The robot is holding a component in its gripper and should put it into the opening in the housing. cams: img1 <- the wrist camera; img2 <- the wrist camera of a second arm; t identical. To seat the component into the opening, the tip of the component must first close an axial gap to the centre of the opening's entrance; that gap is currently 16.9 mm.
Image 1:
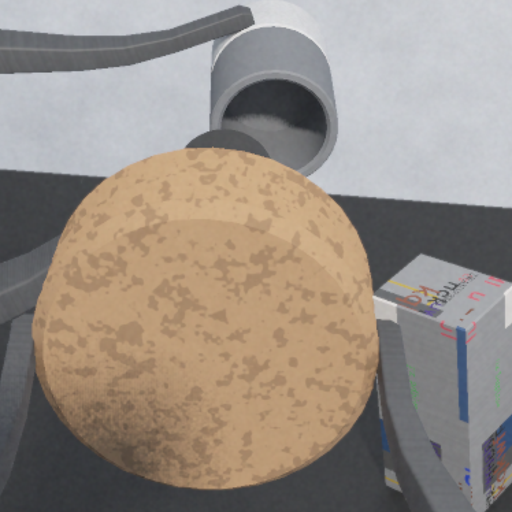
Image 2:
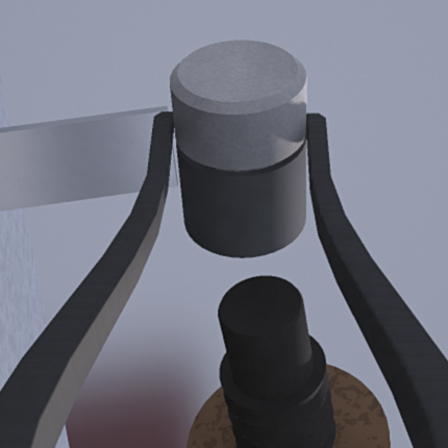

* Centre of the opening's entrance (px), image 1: (273, 130)
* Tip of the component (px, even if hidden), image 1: (225, 173)
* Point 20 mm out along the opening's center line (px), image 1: (276, 180)
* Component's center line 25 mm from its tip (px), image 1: (218, 232)
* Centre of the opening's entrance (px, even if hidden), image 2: (245, 217)
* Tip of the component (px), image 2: (259, 304)
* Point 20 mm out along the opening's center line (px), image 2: (248, 283)
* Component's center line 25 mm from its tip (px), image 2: (274, 379)
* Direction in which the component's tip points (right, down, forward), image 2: [-0.14, -0.81, -0.57]
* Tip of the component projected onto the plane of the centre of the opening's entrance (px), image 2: (257, 247)
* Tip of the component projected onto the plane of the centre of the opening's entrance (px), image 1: (225, 131)
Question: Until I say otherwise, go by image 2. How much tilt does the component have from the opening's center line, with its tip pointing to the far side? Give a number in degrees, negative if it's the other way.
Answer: +0.9
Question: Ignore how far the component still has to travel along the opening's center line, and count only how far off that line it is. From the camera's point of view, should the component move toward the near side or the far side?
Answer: Toward the far side.
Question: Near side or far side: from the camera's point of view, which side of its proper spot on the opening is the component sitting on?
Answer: Near side
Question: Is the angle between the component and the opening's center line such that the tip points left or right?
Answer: Left
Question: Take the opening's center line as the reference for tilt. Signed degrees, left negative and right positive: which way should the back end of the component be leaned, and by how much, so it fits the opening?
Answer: -6.4°
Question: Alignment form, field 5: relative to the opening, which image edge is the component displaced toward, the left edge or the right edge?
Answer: Right edge
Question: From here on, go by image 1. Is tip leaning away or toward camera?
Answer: away
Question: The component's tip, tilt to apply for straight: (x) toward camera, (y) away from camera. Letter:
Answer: x
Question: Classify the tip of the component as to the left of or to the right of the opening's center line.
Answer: Left
